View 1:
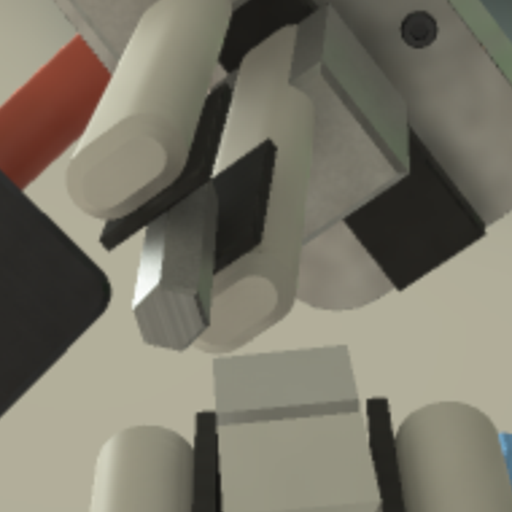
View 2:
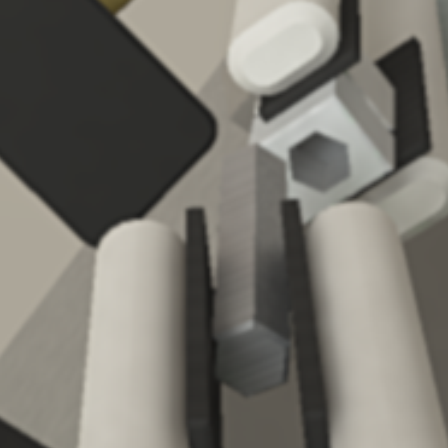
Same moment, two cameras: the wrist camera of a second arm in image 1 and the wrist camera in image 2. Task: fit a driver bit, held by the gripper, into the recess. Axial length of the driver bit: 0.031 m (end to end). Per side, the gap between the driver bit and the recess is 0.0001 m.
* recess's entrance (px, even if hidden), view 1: (285, 413)
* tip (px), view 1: (170, 319)
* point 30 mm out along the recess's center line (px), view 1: (262, 251)
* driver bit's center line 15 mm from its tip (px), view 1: (178, 253)
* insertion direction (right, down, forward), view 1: [-0.03, 0.38, -0.93]
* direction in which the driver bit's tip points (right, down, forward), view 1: [-0.09, 0.34, -0.94]
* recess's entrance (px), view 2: (319, 162)
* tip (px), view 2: (253, 174)
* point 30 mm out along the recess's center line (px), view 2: (304, 309)
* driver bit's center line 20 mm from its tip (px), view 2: (251, 284)
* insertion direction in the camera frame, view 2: [0.19, -0.32, 0.93]
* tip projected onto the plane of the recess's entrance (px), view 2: (267, 100)
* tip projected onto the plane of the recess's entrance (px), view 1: (173, 421)
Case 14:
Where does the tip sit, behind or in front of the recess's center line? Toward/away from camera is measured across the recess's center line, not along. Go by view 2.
in front
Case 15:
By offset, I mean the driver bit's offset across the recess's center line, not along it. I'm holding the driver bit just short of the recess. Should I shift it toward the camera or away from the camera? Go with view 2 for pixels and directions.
I should shift it away from the camera.
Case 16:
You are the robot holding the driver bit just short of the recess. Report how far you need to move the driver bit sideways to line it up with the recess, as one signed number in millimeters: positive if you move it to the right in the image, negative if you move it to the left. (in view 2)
+5.9 mm
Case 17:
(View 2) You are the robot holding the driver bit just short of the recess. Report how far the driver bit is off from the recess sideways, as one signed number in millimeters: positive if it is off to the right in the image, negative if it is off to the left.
-5.9 mm
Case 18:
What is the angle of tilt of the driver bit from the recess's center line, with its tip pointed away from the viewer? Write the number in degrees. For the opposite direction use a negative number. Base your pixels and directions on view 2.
-0.4
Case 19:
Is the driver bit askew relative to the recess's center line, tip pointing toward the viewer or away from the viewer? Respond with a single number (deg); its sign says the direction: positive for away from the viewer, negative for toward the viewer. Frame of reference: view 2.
-0.4
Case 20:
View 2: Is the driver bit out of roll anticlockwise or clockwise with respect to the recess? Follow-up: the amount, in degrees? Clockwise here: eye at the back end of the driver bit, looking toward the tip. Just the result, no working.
11.1° clockwise
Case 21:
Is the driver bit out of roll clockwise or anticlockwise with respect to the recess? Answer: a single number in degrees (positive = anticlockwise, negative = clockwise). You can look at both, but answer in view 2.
-11.1
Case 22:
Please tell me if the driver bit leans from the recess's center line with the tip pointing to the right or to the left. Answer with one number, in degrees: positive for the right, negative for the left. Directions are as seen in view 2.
-4.0
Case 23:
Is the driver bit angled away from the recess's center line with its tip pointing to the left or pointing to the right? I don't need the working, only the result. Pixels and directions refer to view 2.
left
